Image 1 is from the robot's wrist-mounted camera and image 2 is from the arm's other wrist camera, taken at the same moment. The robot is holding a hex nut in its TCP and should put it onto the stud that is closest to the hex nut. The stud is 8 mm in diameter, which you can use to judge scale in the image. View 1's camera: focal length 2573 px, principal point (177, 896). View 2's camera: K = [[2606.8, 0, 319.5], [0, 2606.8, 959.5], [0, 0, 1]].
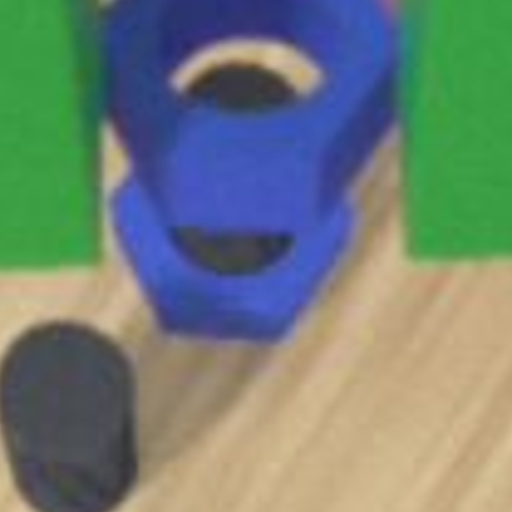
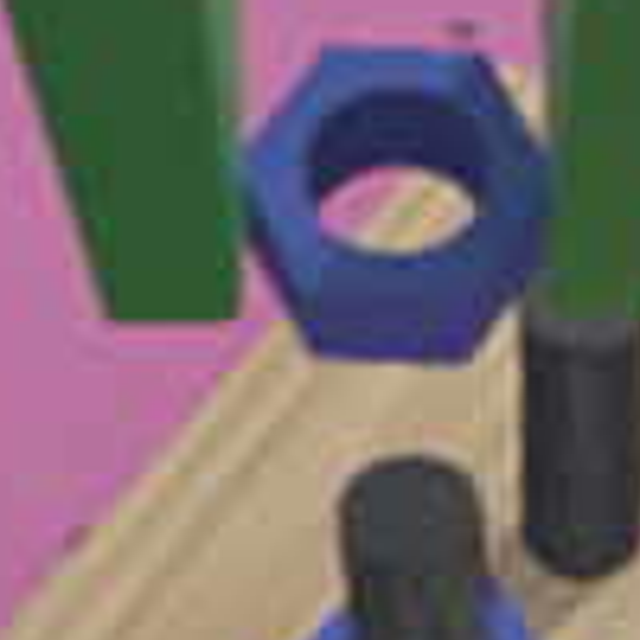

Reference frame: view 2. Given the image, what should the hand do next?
Tilt the hex nut's upper end 13.9 degrees away from the camera, pivoting on its lower end. Move the hex nut 4.2 mm toward the camera. Then guide it straight on.
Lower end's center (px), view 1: (248, 116)
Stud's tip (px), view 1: (240, 128)
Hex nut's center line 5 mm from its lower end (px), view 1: (247, 56)
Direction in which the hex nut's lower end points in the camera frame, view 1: [0.04, 0.27, 0.96]
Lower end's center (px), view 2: (396, 248)
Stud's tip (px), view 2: (409, 506)
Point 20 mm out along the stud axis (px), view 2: (386, 220)
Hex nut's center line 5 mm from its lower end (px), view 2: (396, 189)
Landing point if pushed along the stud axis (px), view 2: (411, 444)
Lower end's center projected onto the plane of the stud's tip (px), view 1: (238, 204)

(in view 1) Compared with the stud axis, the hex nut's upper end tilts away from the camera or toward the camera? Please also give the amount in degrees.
Away, 13.4 degrees

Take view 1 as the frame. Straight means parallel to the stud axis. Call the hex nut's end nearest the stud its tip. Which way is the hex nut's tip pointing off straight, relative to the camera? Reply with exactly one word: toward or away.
toward

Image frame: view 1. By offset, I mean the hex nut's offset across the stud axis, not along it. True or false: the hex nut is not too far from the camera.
True

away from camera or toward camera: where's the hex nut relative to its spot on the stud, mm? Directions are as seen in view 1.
toward camera, 4.2 mm
